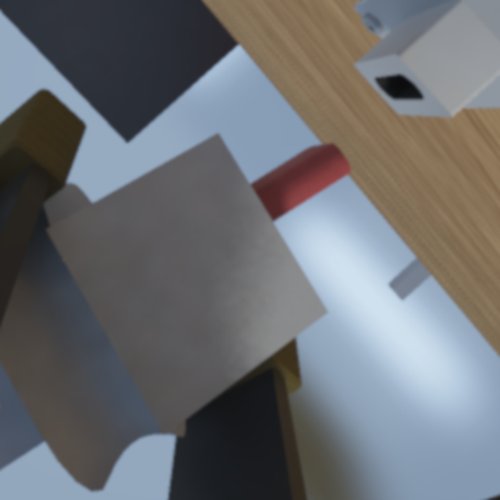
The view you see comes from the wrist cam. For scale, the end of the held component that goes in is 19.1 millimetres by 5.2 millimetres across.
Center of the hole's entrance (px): (397, 87)
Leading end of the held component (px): (329, 157)
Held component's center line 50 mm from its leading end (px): (54, 331)
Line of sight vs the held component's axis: 78 degrees
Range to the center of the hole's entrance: 11.7 cm
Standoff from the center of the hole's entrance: 18.1 mm
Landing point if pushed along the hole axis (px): (414, 82)
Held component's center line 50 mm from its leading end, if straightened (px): (93, 370)
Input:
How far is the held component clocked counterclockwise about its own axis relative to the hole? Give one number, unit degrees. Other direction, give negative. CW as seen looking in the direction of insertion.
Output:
3
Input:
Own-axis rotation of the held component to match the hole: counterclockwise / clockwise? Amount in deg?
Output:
Clockwise, 3 degrees
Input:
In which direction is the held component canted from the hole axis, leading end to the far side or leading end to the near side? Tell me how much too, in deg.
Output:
Far side, 7 degrees
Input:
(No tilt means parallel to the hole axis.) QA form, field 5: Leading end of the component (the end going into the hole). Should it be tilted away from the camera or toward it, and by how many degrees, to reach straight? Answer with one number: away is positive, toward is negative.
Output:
-7°
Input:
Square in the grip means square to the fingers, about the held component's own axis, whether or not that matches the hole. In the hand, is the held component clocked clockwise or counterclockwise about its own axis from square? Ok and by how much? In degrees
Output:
Counterclockwise, 23 degrees
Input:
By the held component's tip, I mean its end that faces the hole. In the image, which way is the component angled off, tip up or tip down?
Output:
Tip down
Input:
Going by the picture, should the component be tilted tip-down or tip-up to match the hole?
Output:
tip-up
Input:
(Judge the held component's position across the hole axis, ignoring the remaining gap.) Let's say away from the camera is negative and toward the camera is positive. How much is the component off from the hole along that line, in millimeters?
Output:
+10.4 mm
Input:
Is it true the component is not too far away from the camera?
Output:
Yes
